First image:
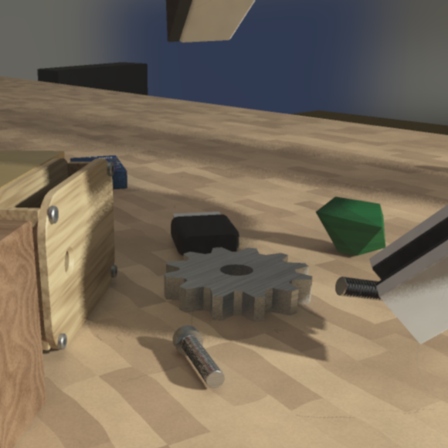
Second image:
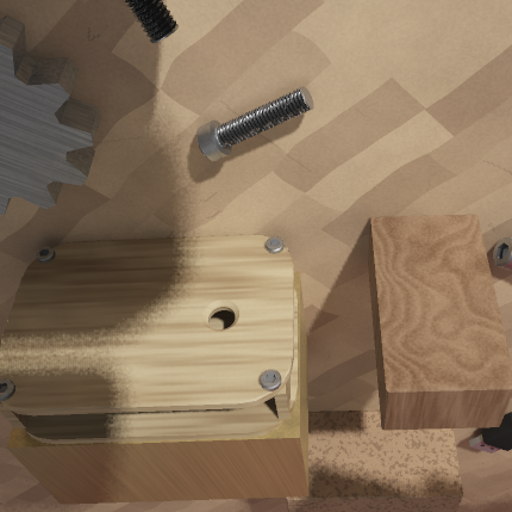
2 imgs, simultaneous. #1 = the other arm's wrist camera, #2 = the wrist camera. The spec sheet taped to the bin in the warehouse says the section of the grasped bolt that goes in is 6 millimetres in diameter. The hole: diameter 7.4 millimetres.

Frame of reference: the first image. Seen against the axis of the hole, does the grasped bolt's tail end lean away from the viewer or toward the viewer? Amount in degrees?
away, 28°
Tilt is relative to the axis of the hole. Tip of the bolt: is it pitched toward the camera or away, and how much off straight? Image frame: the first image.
Toward, 28°
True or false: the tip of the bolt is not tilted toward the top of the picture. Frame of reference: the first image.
False
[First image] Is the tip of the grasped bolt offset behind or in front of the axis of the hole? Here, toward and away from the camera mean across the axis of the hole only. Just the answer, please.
in front
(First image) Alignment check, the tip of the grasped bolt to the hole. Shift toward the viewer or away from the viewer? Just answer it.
away
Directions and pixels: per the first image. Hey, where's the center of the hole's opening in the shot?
[69, 261]
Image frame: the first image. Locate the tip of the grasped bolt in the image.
[340, 286]
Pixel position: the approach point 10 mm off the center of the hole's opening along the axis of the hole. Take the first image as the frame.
[97, 263]
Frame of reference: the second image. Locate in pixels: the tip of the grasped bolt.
[165, 34]
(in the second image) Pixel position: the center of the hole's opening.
[221, 315]
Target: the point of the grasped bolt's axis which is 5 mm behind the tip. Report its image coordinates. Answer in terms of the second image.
[148, 9]
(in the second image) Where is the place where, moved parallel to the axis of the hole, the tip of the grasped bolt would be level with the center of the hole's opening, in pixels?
[233, 309]
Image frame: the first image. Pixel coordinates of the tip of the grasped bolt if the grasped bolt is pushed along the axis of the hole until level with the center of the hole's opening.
[66, 269]
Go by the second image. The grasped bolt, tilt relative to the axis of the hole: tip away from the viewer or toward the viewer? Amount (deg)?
toward, 20°
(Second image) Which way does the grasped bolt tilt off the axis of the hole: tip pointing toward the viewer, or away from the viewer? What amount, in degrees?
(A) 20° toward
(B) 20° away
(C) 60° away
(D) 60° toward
A
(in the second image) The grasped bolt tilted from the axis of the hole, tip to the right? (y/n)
yes
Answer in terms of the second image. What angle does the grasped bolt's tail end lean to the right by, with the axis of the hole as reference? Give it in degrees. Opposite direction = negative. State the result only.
-20
